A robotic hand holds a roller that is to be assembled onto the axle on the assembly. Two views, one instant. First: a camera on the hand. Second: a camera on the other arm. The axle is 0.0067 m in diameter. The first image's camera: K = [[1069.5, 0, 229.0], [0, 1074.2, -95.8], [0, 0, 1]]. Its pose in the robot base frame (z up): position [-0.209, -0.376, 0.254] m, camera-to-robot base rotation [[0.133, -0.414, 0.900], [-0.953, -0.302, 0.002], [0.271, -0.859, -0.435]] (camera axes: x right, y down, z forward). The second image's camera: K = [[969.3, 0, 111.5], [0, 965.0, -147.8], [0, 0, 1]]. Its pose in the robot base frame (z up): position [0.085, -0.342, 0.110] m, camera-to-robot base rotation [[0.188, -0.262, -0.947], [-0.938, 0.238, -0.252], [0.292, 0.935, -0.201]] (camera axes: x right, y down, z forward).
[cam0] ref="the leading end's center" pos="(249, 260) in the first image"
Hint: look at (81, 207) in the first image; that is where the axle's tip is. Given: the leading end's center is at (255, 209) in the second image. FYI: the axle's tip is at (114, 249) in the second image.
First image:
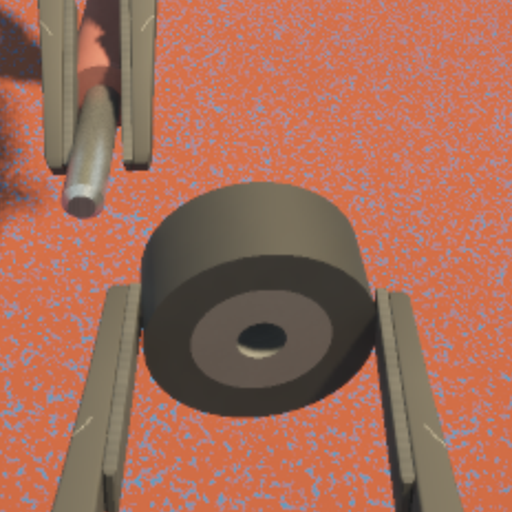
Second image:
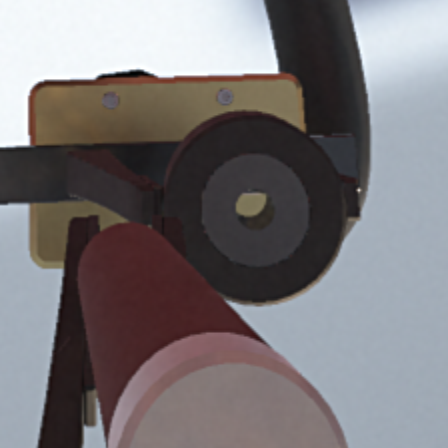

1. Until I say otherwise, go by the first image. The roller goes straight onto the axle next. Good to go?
No. Swing the roller's back end 7° to the left and 4° toward the viewer, pivoting on its leading end. Shift the roller 25.6 mm to the left and 2.6 mm toward the viewer. Then guide it straight on.
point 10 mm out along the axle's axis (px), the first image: (72, 254)
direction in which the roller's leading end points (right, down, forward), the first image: [-0.10, -0.48, 0.87]
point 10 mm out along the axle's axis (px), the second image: (111, 241)
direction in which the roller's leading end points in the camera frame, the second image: [-0.04, -0.19, -0.98]
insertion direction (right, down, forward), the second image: [0.06, -0.27, -0.96]
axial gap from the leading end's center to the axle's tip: 5.6 mm
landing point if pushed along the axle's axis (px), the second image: (262, 212)
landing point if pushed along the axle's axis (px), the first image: (249, 234)
